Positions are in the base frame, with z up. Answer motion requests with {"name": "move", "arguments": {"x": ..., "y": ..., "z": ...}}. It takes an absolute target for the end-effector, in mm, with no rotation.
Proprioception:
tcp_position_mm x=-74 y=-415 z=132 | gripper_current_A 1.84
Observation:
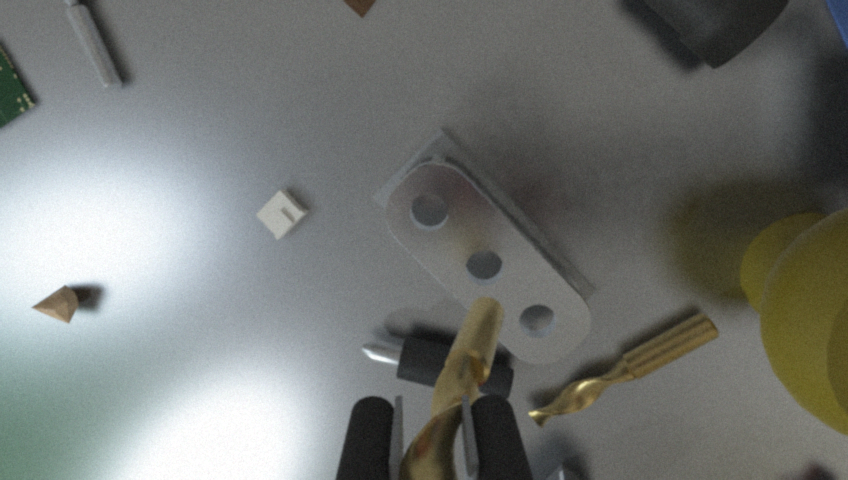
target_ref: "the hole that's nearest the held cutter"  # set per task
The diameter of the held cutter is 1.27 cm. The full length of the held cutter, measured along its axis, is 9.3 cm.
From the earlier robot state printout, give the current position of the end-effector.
x=-74 y=-415 z=132
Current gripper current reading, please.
1.84 A
